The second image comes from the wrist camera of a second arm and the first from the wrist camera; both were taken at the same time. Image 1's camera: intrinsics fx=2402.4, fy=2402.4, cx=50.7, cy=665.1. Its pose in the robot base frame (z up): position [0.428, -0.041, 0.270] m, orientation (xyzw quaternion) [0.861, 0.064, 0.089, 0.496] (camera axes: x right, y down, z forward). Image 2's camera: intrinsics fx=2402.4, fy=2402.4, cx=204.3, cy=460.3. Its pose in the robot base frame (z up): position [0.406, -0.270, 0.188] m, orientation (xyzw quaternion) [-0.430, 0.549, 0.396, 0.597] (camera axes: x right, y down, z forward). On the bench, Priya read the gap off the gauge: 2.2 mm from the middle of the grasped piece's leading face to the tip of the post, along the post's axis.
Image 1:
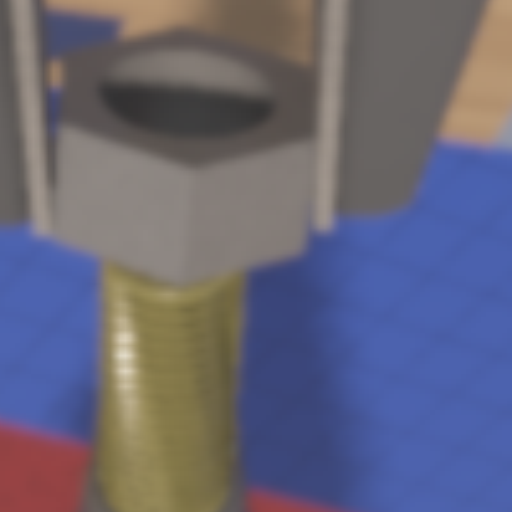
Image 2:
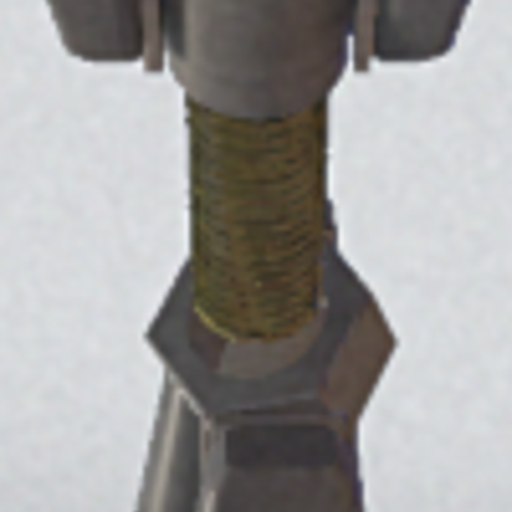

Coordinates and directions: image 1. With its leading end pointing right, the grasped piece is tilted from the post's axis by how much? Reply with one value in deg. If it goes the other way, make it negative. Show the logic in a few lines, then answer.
Leading end at [175, 212]
10 mm back along its center line: [193, 35]
If it were straight, that would be at [180, 70]
The difference has a component of 11.9 px right
At about 20.53 px/mm, that's 11.9 / 20.53 = 0.6 mm
Its rear end leans asin(0.6 / 10) = 3° that way, so its leading end points left
Answer: -3

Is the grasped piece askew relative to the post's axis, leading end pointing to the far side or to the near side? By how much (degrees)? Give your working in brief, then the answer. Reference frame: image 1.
Leading end at [175, 212]
10 mm back along its center line: [193, 35]
If it were straight, that would be at [180, 70]
The difference has a component of 42.6 px to the far side
At about 14.76 px/mm, that's 42.6 / 14.76 = 2.9 mm
Its rear end leans asin(2.9 / 10) = 17° that way, so its leading end points to the near side
Answer: Near side, 17 degrees
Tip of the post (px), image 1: [173, 238]
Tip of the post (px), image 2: [257, 293]
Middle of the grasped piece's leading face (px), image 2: [255, 312]
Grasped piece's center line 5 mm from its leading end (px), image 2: [278, 351]
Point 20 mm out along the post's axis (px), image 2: [256, 464]
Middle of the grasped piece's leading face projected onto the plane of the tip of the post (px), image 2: [255, 292]
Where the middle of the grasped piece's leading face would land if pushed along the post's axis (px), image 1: [174, 240]

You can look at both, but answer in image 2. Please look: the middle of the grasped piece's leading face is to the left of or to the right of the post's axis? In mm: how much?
Left, 0.1 mm
